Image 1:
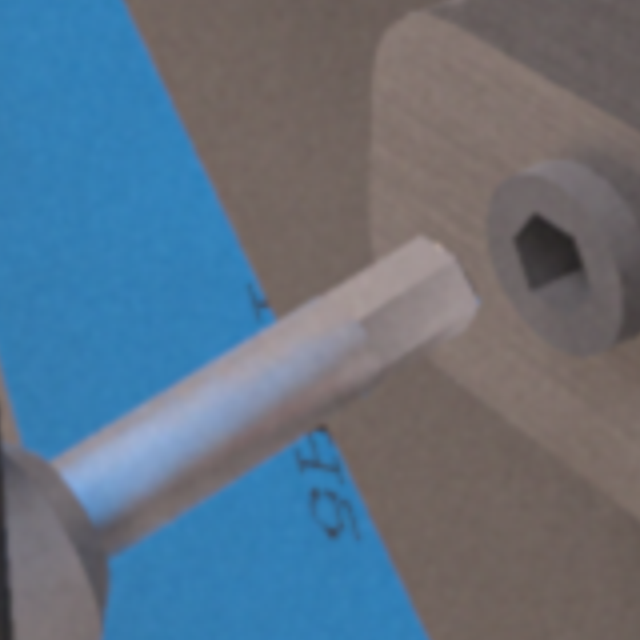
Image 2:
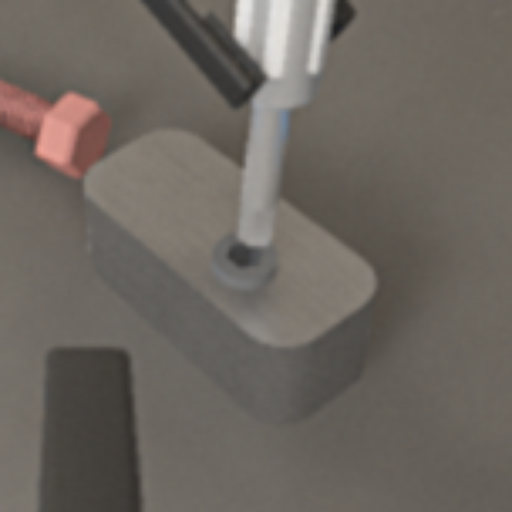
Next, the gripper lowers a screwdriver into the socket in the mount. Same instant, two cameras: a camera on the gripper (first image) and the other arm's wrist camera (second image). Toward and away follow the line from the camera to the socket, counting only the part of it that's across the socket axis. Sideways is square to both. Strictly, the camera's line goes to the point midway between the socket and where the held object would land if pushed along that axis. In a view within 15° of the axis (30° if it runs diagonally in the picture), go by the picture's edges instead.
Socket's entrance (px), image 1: (552, 265)
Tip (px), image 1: (447, 279)
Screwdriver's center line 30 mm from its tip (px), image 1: (125, 482)
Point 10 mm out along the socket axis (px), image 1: (449, 310)
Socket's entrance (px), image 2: (245, 254)
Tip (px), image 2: (254, 237)
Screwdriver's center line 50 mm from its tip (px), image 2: (282, 31)
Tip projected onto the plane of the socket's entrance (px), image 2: (254, 262)
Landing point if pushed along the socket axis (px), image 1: (524, 246)
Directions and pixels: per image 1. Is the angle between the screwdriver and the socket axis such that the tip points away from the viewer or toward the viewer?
Toward
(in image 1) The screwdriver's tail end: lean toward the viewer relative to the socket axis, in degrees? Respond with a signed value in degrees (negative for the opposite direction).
-4
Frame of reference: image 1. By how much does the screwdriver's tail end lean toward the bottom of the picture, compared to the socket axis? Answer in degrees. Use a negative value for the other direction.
7
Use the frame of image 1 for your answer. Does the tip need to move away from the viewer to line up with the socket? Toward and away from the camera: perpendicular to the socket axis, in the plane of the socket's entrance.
No
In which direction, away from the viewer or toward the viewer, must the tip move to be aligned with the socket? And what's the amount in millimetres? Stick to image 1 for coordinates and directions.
Toward, 2 mm
